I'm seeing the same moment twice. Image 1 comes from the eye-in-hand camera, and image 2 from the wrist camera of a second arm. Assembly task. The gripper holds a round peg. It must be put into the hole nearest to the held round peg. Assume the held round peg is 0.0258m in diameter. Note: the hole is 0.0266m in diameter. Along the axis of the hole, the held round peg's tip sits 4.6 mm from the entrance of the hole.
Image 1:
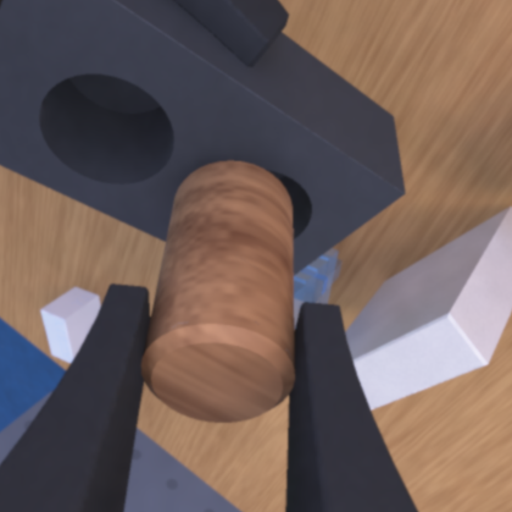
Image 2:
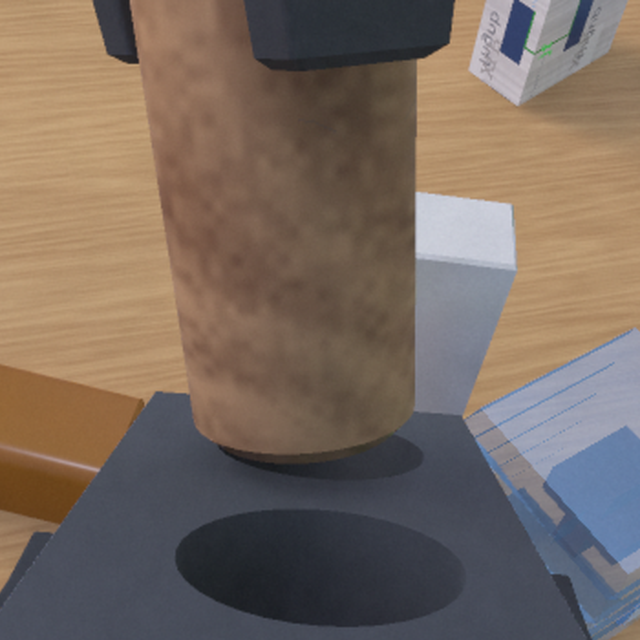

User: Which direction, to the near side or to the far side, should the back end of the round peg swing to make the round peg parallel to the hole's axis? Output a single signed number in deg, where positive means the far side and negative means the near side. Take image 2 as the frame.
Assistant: 8
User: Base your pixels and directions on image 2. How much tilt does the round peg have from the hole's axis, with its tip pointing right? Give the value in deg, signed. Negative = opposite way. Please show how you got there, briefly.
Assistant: Tip at (305, 424)
30 mm back along its center line: (283, 130)
If it were straight, that would be at (325, 129)
The difference has a component of 39.9 px left
At about 10.06 px/mm, that's 39.9 / 10.06 = 4.0 mm
Its back end leans asin(4.0 / 30) = 8° that way, so its tip points right
Answer: 8
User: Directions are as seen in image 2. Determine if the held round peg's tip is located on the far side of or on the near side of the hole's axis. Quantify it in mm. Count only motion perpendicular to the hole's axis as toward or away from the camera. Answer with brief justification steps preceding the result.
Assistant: Image 2: tip at (305, 424), hole at (321, 446)
Image 1: tip at (233, 209), hole at (254, 213)
Let g be the gap along the axis, d the offset away from image 2's camera, and s the offset to the right in image 2
s ≈ -2.1 mm
In image 2 it looks 2.4 mm out along the axis: 0.96 g + 0.27 d = 2.4
In image 1 it looks -4.6 mm across the axis (right is positive): 0.79 d - 0.61 s = -4.6
Solving: g = 4.6 mm, d = -7.4 mm
Answer: Near side, 7.4 mm
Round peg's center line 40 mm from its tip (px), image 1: (220, 347)
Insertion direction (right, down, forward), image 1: [0.03, -0.88, 0.48]
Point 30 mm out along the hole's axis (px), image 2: (341, 181)
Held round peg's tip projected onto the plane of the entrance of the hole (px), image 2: (302, 462)
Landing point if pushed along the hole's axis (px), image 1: (233, 193)
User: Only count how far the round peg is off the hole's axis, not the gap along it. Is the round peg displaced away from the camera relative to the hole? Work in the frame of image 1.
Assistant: No
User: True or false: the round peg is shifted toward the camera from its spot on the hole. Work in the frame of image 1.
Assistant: True
